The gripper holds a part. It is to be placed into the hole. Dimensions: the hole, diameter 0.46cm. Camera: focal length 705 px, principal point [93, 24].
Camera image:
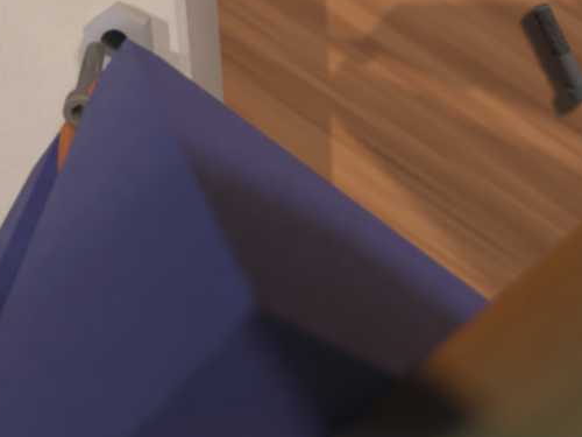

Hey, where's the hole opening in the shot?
[114, 44]

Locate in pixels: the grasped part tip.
[95, 50]

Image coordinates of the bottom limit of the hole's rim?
[114, 58]

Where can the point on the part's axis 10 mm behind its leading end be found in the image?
[88, 81]

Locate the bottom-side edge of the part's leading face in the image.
[95, 59]

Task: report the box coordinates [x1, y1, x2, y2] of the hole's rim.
[99, 29, 129, 58]

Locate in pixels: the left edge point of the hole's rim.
[99, 42]

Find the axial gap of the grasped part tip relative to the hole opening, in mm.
2.7

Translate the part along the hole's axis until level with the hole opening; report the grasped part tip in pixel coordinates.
[100, 45]

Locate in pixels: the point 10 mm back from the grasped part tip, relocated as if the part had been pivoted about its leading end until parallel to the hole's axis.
[75, 71]

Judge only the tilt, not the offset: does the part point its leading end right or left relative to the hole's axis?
left

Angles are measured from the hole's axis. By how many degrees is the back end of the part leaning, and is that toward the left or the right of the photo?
10°, toward the right.

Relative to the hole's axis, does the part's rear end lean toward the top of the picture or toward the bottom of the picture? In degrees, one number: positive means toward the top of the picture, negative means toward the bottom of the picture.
-7

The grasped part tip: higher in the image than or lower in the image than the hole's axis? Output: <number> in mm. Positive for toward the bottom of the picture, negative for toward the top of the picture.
0.4

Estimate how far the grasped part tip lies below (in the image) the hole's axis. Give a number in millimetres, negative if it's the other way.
0.4
